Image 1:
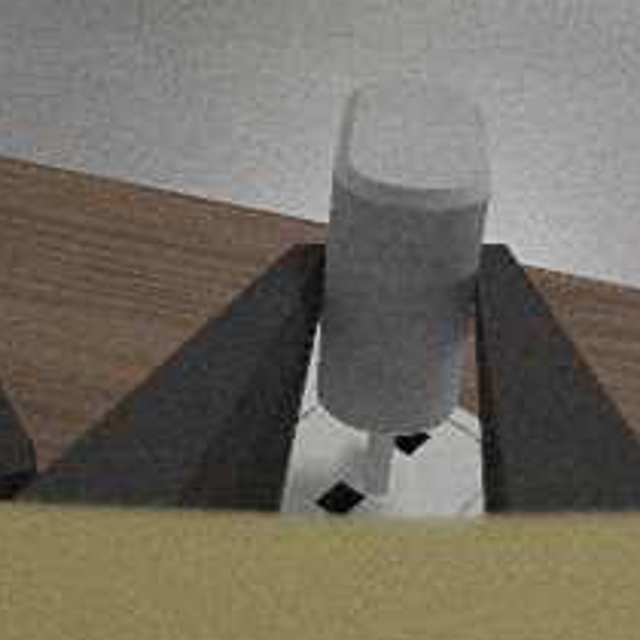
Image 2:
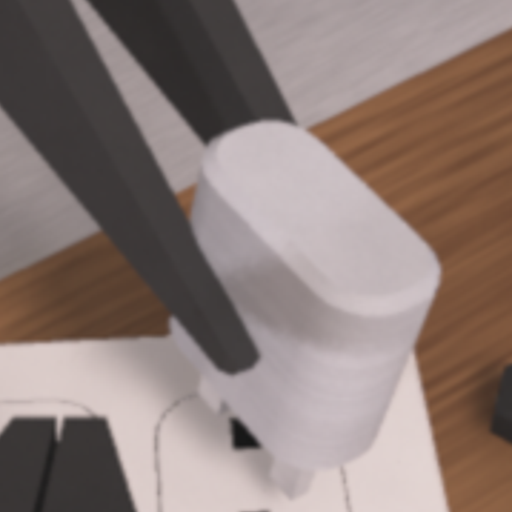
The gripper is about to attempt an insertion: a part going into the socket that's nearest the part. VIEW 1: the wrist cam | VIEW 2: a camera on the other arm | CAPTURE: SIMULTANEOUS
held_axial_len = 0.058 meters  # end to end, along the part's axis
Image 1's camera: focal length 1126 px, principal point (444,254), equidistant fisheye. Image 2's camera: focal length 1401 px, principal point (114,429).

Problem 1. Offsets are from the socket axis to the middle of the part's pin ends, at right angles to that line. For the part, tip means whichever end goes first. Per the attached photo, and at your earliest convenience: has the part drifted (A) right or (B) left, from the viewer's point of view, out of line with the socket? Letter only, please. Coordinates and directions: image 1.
B
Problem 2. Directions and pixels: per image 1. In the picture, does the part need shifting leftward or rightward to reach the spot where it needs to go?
It needs shifting rightward.
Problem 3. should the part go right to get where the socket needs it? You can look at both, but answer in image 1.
yes
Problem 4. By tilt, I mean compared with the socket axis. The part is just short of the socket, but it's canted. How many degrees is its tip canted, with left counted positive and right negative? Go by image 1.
-7°
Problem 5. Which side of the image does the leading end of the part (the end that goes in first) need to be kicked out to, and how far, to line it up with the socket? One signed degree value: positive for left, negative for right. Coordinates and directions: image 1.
7°
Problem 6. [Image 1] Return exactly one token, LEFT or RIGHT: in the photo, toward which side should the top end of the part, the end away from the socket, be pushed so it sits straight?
RIGHT
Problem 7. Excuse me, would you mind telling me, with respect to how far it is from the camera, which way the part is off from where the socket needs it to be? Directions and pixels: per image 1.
Too near the camera
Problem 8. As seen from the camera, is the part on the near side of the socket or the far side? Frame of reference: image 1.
near
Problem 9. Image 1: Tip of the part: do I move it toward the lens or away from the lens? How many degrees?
Away from the lens, 3°
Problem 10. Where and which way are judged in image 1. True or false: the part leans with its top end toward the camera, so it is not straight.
False
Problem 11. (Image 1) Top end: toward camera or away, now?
away
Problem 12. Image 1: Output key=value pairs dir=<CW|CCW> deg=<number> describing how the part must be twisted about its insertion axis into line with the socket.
dir=CW deg=31
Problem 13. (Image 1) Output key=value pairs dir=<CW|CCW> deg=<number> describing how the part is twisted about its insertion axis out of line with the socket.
dir=CCW deg=31
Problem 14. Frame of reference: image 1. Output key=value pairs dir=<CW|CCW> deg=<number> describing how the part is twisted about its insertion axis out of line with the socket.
dir=CCW deg=31
